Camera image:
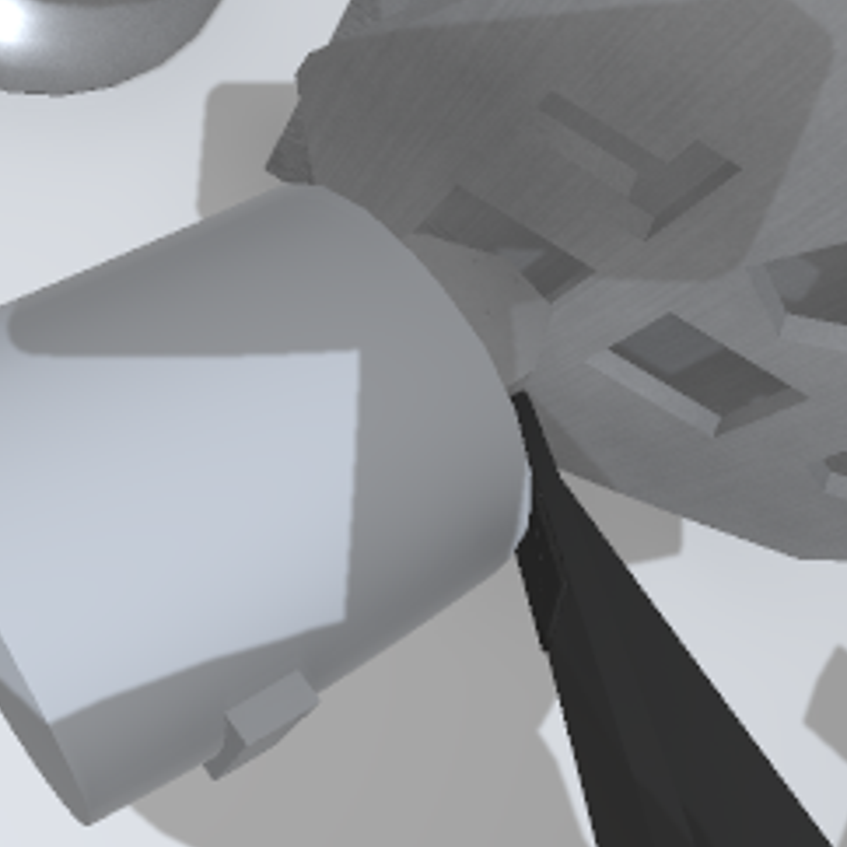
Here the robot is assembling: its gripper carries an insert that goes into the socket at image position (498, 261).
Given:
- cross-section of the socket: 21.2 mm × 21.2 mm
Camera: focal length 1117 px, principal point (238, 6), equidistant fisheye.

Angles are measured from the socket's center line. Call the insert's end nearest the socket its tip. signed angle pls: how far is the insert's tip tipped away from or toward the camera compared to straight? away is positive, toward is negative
+13.6°

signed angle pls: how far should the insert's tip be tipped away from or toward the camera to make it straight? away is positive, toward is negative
-13.6°

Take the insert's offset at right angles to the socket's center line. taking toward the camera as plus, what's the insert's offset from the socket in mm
+17.9 mm

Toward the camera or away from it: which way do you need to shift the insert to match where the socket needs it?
Away

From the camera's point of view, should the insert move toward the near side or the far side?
Toward the far side.

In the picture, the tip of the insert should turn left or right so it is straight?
left

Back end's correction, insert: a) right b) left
a

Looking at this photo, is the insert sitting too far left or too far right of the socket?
It's sitting too far right.

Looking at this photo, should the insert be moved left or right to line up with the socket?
It should be moved left.

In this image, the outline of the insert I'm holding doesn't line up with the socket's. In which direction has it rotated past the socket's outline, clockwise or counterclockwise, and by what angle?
Counterclockwise, 13.0°.

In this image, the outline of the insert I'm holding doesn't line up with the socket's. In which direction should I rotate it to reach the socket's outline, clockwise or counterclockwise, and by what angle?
Clockwise, 13.0°.

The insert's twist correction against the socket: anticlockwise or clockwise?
The twist correction is clockwise.

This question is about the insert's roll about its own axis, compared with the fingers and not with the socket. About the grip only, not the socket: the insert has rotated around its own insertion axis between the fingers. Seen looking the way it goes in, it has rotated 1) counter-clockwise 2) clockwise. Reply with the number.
2

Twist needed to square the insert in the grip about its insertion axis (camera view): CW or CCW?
CCW
